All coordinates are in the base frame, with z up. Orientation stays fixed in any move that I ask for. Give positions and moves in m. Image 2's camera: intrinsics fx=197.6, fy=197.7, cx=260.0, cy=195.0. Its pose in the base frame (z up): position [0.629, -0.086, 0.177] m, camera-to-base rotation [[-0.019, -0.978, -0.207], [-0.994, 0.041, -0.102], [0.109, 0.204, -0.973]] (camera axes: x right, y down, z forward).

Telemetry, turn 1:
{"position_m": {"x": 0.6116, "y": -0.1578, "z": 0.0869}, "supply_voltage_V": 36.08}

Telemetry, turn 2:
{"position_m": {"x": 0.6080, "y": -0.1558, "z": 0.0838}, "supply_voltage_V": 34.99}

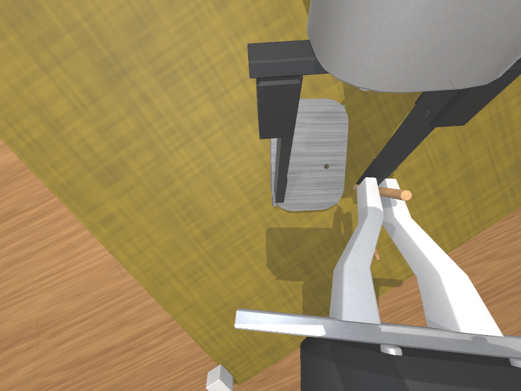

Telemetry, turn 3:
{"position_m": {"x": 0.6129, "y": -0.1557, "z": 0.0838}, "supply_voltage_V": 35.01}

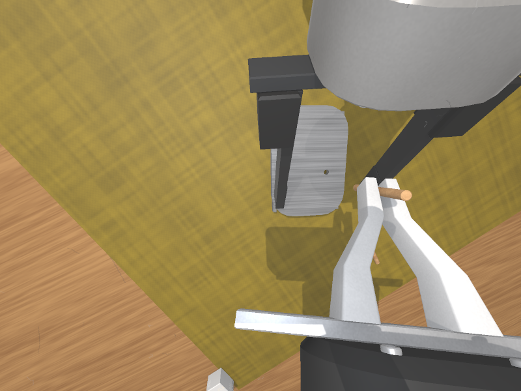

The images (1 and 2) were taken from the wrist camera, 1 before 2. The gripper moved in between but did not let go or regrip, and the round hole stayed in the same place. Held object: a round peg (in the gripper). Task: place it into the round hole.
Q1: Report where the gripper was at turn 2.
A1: {"x": 0.6080, "y": -0.1558, "z": 0.0838}
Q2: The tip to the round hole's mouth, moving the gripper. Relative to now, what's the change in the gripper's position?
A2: {"x": 0.0052, "y": -0.0029, "z": -0.0507}
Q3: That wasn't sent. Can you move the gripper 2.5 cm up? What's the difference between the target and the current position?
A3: {"x": 0.0000, "y": 0.0000, "z": 0.0250}
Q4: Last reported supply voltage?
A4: 35.01 V
